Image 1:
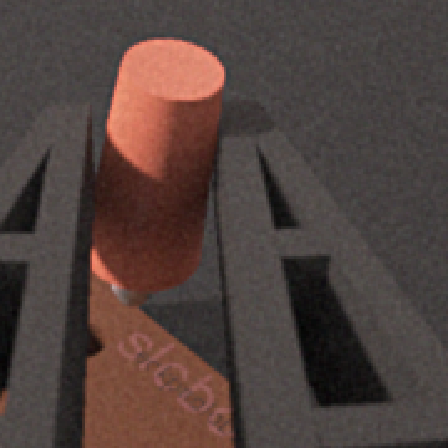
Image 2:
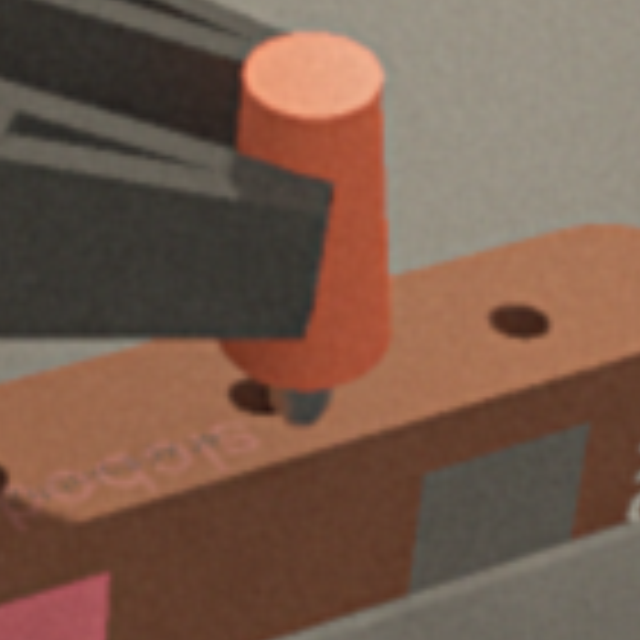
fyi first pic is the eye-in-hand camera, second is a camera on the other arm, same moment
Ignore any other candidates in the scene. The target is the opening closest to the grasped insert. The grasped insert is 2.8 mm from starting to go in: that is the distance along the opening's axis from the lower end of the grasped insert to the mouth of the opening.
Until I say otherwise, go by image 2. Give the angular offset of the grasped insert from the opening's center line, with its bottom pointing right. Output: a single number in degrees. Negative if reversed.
3

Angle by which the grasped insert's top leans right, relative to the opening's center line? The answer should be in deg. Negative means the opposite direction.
-3

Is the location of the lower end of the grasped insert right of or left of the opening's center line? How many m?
Right, 0.0031 m

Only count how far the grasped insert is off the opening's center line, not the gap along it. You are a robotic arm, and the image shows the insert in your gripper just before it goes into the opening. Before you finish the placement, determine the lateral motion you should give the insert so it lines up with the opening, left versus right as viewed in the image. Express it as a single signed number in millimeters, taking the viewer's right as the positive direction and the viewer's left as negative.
-3.1 mm

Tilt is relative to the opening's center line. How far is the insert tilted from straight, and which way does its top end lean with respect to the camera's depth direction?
8 degrees, top end toward the camera

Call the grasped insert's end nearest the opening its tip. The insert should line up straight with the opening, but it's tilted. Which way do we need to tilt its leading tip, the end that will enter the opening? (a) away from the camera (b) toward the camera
b

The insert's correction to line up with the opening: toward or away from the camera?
Away

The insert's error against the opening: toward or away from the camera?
Toward

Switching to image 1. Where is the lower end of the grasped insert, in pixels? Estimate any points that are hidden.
[131, 297]

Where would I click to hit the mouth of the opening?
[83, 340]

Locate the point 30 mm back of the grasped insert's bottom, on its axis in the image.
[170, 83]

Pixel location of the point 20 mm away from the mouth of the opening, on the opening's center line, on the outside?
[70, 209]

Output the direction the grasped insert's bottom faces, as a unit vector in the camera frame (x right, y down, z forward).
[-0.14, 0.82, 0.56]

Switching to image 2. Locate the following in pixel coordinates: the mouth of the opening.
[260, 396]

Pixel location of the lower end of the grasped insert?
[300, 415]

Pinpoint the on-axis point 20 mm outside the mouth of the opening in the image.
[280, 172]

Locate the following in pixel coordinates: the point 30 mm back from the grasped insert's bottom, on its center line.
[312, 94]

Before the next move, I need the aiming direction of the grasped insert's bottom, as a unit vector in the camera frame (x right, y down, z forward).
[-0.02, 0.75, 0.66]

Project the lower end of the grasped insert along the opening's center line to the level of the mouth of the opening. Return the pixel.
[297, 445]

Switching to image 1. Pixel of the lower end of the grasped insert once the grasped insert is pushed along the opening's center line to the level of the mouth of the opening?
[132, 313]
